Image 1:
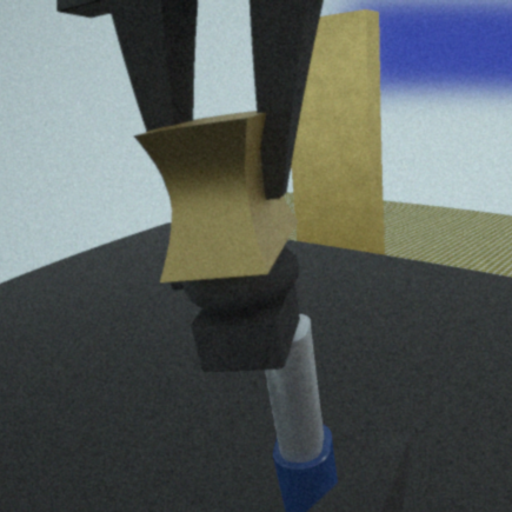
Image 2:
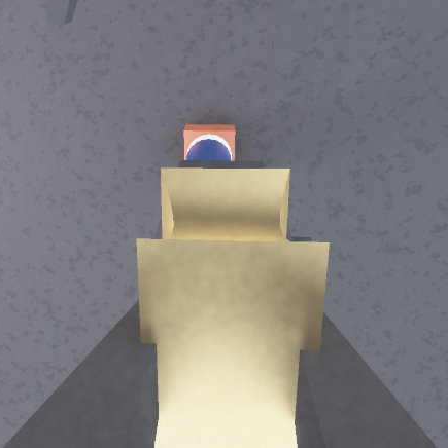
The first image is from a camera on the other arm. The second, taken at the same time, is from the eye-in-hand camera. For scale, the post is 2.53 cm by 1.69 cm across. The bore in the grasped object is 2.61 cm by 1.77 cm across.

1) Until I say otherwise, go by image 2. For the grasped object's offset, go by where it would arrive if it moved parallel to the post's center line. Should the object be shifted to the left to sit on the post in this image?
Yes
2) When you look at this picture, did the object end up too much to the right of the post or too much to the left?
right
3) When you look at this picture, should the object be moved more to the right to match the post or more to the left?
left
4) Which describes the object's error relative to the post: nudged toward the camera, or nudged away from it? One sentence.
It's nudged toward the camera.
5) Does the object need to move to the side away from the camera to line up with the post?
Yes
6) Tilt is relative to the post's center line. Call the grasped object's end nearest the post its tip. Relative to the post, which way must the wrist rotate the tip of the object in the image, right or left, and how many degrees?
Right, 1.6 degrees
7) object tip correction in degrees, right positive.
1.6
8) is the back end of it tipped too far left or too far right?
right
